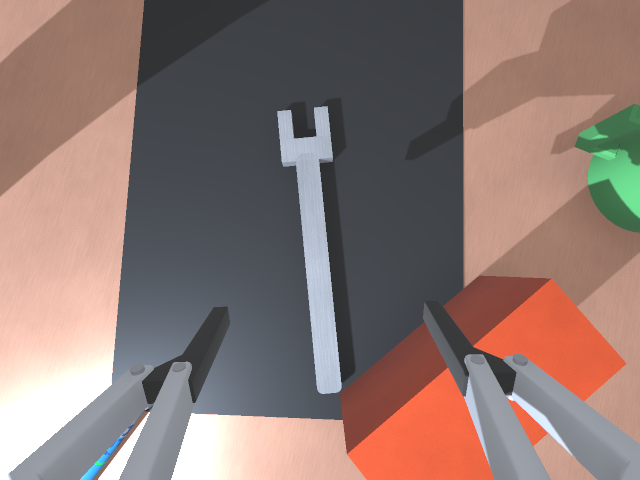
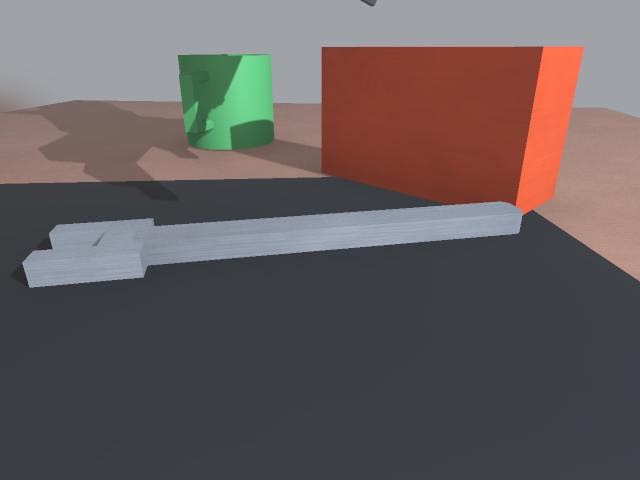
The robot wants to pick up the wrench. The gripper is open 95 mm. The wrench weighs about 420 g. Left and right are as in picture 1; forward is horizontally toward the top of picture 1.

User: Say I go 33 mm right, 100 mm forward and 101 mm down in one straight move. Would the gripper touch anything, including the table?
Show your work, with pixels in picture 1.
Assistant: Path of the gripper's tip: [326, 313] to [365, 172]
Height above the table: 109 mm to 8 mm
After 139 mm, a finger hits the wrench at [297, 184].
Answer: Yes
